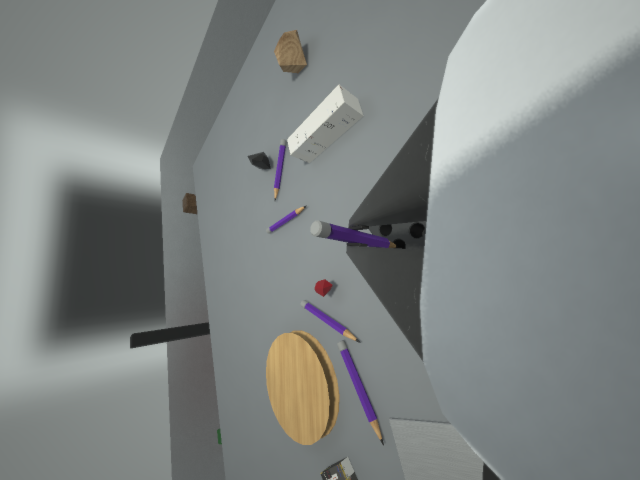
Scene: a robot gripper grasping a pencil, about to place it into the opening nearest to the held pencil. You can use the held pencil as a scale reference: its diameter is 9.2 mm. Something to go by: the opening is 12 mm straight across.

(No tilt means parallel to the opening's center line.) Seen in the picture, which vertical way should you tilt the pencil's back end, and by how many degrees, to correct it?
Down, 3.0°
